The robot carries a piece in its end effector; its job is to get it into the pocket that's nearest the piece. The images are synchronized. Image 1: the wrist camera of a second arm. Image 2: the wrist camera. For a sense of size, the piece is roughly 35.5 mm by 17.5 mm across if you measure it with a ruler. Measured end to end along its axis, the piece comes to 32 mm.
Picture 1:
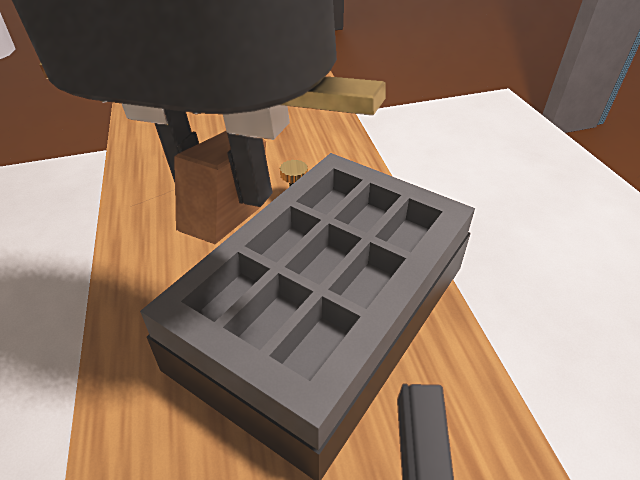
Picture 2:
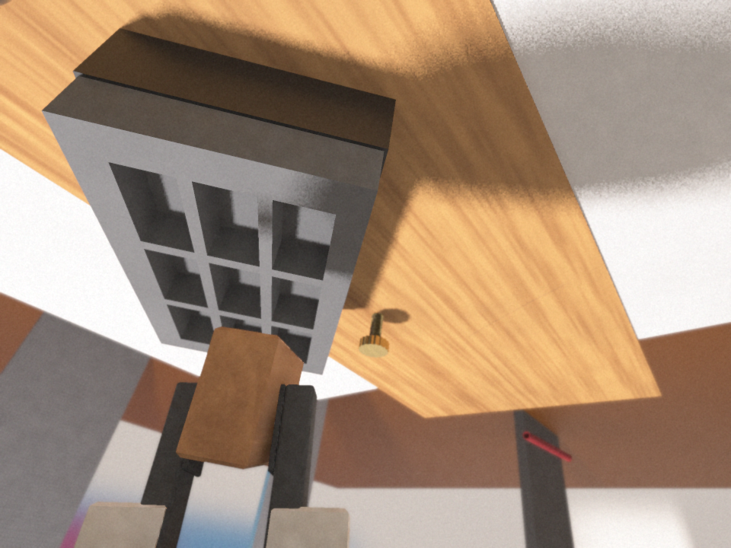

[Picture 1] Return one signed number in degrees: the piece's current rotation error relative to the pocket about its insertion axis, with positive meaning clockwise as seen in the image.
-11

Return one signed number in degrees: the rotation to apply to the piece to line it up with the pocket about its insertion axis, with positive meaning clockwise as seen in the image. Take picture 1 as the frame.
11

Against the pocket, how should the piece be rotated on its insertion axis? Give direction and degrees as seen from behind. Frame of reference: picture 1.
Clockwise 11°

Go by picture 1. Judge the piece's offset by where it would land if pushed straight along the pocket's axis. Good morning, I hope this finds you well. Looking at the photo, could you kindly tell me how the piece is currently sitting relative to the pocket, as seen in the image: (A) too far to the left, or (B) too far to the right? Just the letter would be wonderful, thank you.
B

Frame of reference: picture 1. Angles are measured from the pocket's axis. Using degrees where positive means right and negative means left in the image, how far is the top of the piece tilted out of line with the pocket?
11°

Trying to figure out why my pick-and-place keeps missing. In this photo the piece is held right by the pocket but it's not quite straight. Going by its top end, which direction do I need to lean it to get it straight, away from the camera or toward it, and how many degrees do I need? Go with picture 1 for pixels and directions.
Toward the camera, 9°
